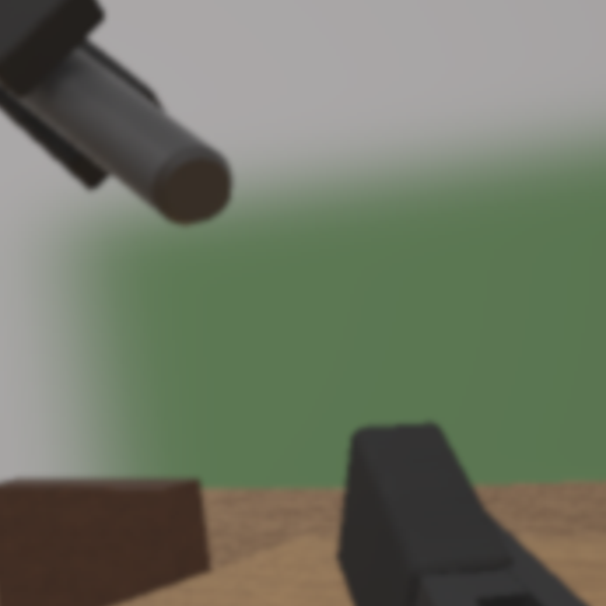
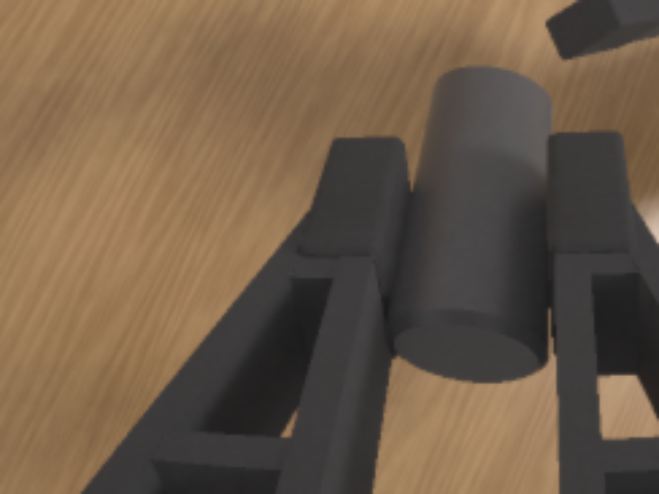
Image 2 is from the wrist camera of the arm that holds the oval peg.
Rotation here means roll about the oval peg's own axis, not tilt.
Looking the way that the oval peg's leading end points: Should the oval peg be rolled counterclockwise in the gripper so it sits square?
yes
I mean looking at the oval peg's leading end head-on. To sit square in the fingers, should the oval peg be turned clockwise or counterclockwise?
clockwise
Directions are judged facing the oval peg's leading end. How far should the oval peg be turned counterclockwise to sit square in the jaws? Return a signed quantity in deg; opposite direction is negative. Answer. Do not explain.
-14
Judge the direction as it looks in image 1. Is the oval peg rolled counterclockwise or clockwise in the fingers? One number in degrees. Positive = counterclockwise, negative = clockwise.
14
